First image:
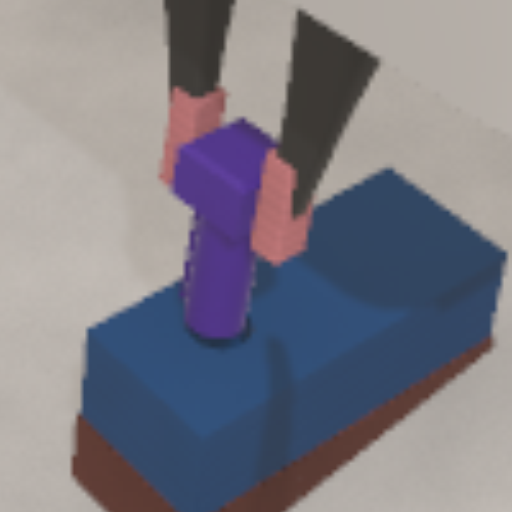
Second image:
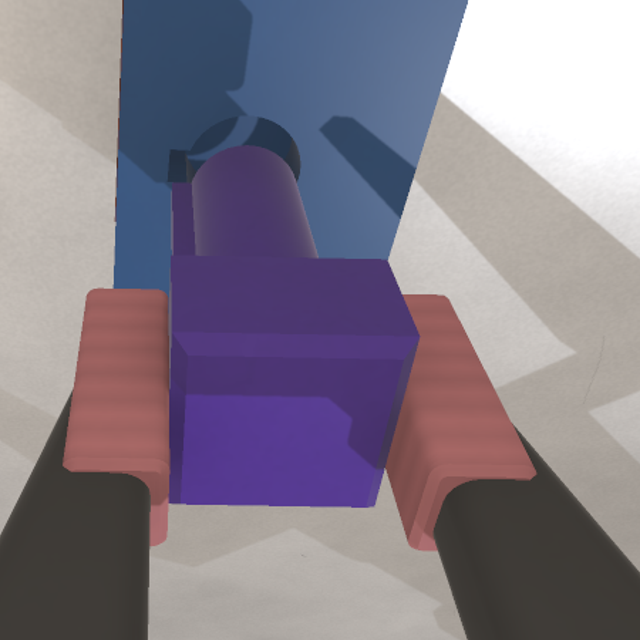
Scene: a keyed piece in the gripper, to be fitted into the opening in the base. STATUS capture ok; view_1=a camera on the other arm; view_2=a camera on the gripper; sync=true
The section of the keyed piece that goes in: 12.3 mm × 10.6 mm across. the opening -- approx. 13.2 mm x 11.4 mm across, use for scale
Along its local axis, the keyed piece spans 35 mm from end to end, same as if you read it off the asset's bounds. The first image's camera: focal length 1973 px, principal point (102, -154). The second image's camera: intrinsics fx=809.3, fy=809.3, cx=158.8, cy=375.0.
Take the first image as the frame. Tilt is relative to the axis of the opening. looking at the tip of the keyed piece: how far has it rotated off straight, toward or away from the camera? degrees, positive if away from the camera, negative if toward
-3.6°

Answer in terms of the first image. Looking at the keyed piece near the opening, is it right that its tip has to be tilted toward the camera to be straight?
No

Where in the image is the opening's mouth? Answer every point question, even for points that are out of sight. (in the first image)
(219, 325)

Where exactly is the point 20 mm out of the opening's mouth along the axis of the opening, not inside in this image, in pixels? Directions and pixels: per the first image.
(229, 236)

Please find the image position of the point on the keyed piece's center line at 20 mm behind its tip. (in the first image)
(230, 222)

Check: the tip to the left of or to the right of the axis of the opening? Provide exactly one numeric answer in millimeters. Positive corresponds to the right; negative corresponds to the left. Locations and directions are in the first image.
-1.0

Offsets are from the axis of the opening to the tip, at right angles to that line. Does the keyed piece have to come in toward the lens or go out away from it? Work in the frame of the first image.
out

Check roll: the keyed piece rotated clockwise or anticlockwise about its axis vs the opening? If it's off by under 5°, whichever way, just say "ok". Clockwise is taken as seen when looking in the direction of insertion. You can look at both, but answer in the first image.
ok

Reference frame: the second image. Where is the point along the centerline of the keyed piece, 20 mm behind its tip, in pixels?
(262, 310)

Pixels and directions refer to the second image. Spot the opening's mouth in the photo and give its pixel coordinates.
(242, 170)

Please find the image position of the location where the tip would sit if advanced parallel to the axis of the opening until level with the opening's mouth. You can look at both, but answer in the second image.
(240, 183)

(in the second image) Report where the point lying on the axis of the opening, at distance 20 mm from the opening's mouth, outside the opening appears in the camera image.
(261, 290)

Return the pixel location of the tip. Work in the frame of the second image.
(242, 197)

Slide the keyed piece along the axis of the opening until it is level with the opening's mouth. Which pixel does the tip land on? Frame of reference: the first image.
(212, 328)

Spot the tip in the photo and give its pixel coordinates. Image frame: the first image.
(214, 317)
